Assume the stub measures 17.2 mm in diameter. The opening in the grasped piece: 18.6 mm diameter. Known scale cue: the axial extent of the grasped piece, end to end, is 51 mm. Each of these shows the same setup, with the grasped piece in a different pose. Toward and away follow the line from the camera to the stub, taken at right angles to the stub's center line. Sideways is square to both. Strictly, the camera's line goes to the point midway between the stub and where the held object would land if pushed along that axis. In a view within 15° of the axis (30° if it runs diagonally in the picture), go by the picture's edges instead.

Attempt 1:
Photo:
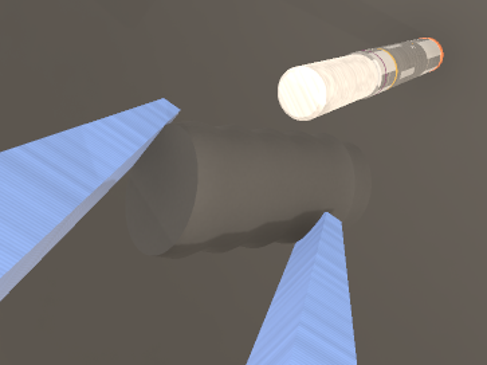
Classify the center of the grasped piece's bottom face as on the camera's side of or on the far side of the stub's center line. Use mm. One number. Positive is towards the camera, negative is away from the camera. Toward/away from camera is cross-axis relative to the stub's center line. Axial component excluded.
7.7
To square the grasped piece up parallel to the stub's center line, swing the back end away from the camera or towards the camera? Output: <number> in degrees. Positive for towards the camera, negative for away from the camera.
9
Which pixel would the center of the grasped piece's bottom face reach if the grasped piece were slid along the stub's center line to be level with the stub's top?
(358, 170)

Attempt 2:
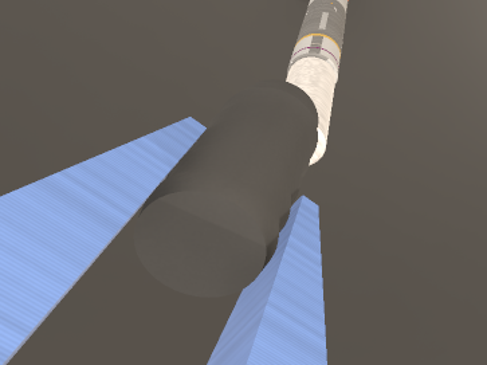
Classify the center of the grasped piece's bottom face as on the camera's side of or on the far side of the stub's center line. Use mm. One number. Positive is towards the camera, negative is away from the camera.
10.1
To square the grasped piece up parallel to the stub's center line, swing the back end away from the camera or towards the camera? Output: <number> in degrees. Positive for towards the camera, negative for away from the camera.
-3
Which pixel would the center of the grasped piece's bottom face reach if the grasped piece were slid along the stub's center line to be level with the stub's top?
(277, 113)

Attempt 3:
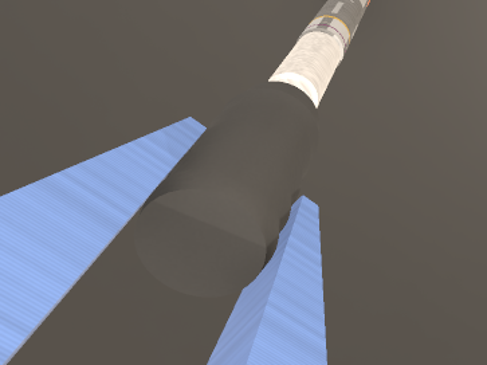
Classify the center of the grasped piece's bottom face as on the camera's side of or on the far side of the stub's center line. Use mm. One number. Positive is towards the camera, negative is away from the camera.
0.0
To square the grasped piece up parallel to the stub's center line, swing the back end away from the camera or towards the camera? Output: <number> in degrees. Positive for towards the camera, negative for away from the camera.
0
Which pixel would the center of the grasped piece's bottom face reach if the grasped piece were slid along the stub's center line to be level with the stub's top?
(289, 100)

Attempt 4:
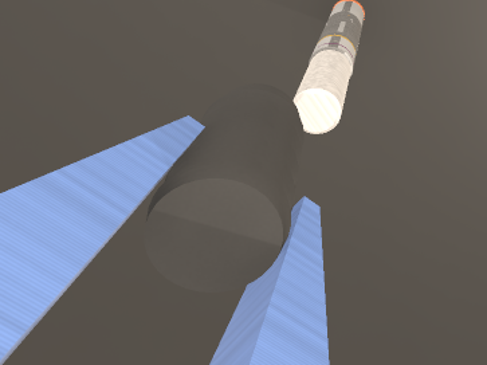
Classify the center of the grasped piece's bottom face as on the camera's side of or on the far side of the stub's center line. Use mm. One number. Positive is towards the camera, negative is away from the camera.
4.6
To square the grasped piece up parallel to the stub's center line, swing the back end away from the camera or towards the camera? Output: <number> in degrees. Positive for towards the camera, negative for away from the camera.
-4
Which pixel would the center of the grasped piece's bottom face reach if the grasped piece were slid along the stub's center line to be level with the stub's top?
(278, 85)

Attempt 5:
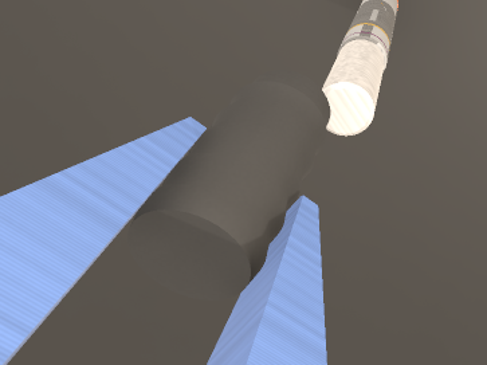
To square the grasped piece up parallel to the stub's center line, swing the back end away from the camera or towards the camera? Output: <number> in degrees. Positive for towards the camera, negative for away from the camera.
13
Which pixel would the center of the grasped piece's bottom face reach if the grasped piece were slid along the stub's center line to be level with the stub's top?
(293, 99)

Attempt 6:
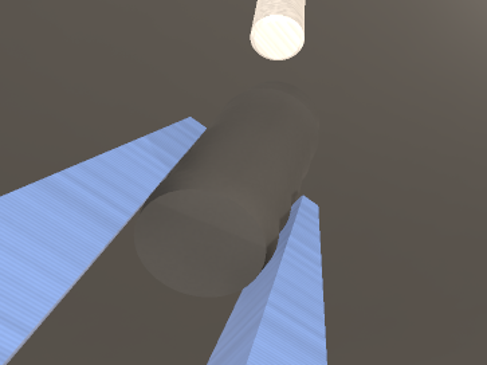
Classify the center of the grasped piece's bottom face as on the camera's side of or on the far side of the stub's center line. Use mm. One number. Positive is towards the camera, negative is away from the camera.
-7.6
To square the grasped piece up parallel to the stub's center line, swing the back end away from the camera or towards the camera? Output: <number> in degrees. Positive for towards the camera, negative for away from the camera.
-8
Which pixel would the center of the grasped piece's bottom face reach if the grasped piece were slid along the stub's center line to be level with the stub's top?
(282, 60)

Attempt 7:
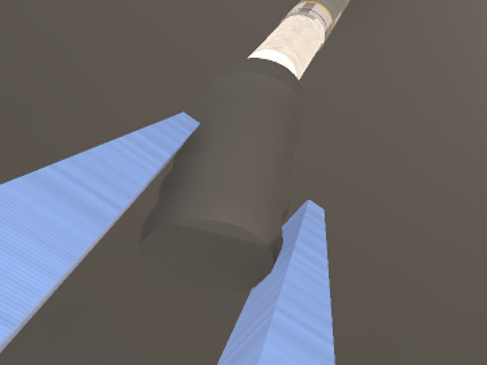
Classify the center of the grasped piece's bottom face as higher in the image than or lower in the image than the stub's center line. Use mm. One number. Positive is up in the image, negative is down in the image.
3.7
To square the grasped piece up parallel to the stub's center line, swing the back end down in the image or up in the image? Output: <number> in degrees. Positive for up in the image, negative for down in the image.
16
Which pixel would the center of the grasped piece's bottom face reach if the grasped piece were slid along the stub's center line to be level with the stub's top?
(279, 66)

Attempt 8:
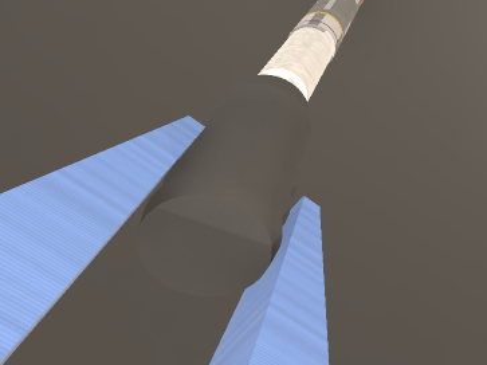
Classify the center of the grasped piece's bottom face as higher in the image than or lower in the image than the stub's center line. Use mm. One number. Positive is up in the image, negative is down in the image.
0.0
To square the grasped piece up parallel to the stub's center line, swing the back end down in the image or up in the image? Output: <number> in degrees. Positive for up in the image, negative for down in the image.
3
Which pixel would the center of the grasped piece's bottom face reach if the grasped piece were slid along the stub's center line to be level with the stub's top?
(277, 96)
